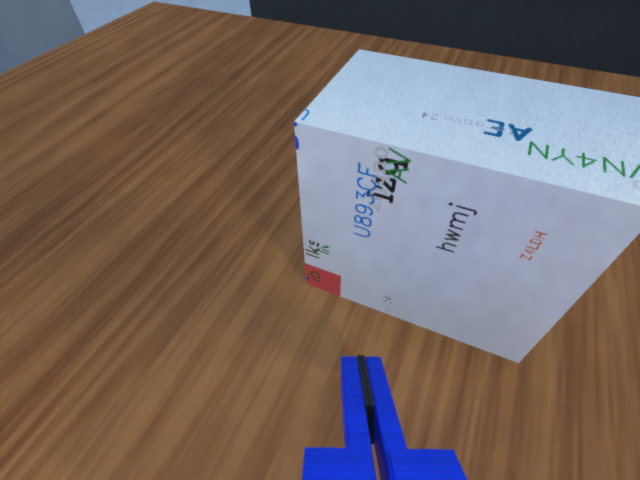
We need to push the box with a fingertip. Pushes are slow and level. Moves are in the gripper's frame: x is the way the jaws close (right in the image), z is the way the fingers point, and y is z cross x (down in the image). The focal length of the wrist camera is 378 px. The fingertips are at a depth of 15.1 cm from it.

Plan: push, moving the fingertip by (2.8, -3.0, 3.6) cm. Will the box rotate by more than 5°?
No

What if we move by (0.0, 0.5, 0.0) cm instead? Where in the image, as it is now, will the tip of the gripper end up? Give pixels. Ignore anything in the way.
(360, 381)

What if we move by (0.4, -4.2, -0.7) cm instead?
(374, 273)

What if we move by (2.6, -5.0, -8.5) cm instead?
(576, 342)

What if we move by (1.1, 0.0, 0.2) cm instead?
(387, 369)
